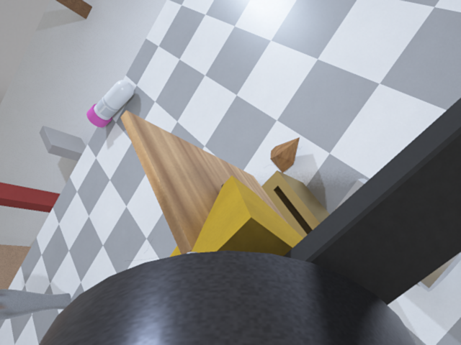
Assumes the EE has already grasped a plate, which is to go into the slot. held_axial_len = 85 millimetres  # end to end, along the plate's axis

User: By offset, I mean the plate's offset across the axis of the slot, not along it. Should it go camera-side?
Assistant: No.

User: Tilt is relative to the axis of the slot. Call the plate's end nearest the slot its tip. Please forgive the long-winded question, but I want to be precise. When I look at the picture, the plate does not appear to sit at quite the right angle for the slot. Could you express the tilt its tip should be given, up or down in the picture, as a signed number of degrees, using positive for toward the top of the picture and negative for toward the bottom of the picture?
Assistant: +3°

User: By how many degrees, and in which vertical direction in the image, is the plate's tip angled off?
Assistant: 3° down

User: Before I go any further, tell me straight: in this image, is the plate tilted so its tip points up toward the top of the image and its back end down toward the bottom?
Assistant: No

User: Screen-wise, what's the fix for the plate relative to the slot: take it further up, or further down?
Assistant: Take it further up on the screen.

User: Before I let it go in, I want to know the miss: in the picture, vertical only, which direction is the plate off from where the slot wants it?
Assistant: Down

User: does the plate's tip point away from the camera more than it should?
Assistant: yes
